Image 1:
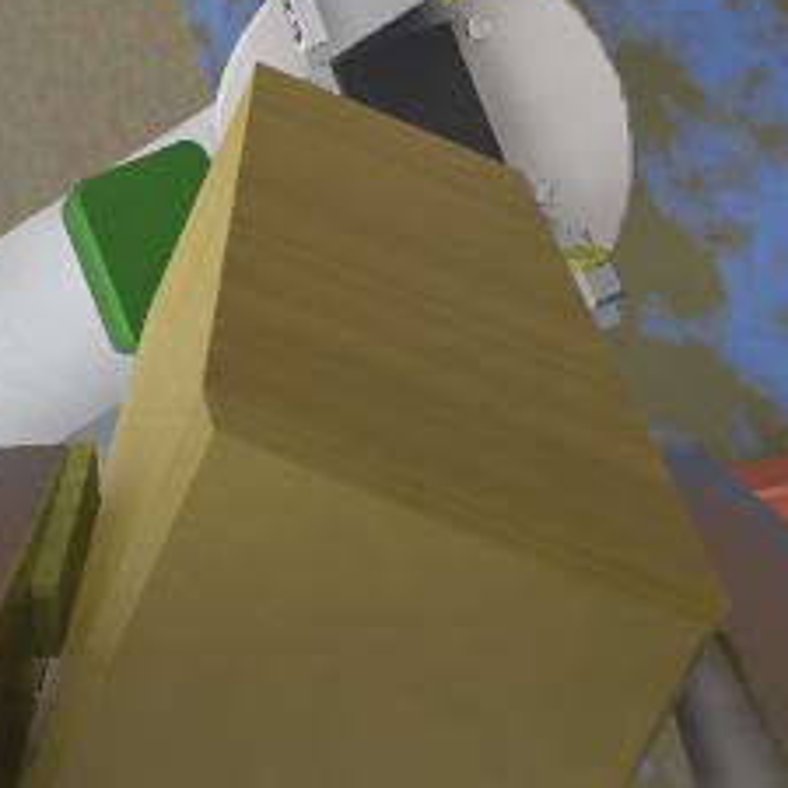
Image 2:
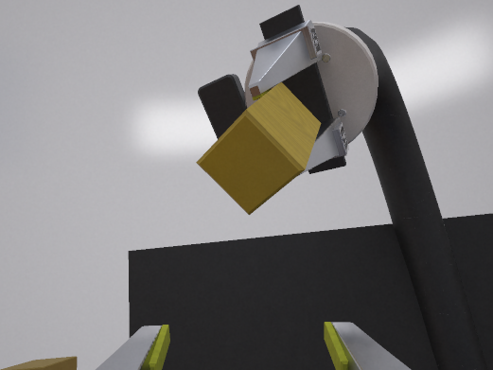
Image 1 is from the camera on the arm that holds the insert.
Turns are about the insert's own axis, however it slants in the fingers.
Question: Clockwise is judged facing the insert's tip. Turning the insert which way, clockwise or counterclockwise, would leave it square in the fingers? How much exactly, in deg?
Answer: Clockwise, 25°

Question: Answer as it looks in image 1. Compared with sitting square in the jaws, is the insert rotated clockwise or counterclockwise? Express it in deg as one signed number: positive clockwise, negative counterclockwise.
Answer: 25

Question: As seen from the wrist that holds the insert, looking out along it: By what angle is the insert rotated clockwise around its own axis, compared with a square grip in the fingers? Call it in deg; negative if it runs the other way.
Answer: 25

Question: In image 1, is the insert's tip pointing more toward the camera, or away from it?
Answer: Away
